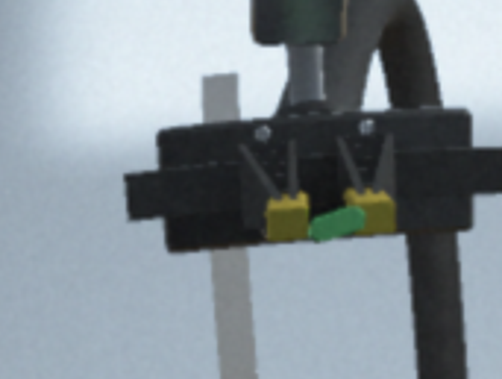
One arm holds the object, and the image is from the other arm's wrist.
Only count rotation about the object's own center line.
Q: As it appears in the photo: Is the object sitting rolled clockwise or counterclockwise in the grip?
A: Counterclockwise
